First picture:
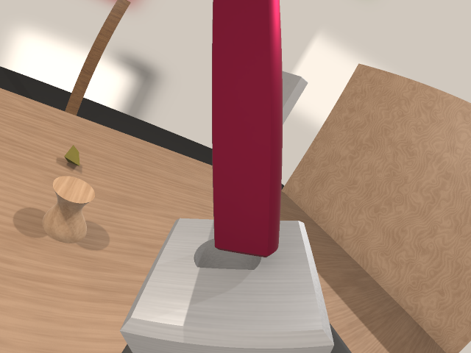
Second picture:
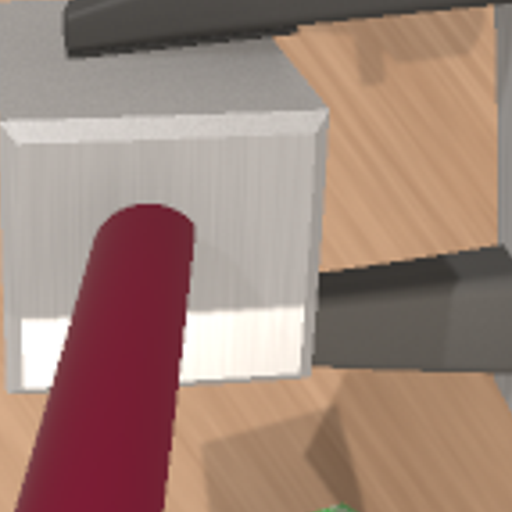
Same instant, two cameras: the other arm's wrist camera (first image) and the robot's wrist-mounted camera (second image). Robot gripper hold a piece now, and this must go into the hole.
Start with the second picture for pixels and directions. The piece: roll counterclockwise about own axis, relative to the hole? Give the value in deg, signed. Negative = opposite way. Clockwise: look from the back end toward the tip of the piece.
-17
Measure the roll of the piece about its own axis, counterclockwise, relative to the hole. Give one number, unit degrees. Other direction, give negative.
-17
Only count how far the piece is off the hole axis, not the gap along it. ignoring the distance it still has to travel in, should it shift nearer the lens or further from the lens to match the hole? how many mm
further from the lens, 4.1 mm
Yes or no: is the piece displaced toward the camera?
Yes
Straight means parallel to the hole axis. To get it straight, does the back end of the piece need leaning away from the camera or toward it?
Away from the camera
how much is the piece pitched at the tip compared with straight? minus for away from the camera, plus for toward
-3°
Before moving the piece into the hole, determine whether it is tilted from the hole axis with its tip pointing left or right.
right
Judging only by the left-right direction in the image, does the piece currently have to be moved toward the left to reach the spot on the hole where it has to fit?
Yes
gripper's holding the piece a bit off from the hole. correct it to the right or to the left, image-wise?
to the left
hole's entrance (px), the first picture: x=227, y=255
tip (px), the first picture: x=246, y=247
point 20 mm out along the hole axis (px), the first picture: x=223, y=172
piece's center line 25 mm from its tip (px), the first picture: x=247, y=131
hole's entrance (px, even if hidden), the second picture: x=146, y=276
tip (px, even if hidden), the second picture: x=150, y=253
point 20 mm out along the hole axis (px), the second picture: x=168, y=357
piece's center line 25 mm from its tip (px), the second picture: x=131, y=356
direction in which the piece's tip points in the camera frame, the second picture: [0.15, -0.26, 0.95]
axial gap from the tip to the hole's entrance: 2.4 mm
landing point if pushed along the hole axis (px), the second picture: x=147, y=245
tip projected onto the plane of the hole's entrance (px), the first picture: x=246, y=256
